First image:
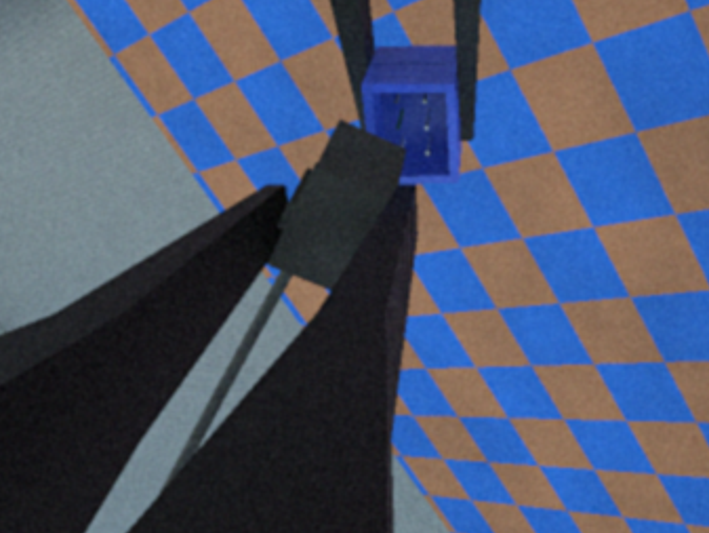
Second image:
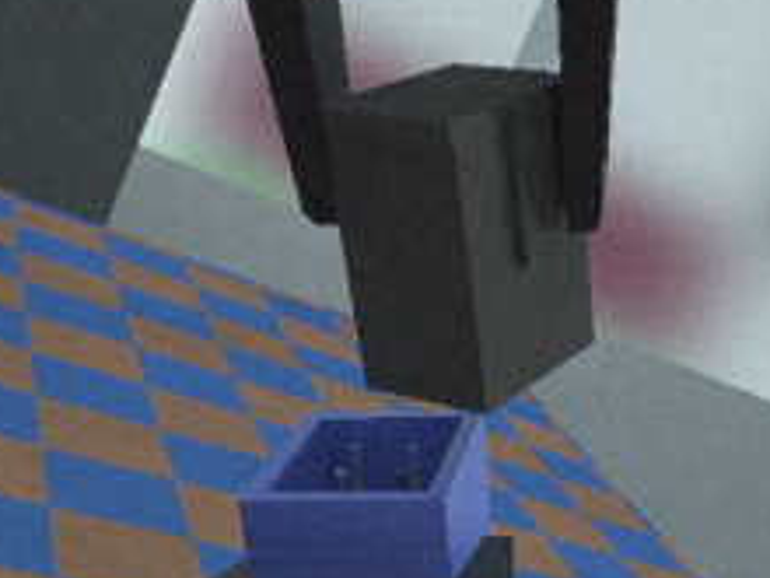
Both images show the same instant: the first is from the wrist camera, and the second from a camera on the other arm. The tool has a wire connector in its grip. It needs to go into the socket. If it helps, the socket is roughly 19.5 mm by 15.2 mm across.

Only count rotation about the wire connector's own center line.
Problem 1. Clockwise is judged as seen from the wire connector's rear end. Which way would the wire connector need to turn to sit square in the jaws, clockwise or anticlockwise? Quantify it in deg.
28° anticlockwise
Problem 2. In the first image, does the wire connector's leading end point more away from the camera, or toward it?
Away
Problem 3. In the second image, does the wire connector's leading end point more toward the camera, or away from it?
Away
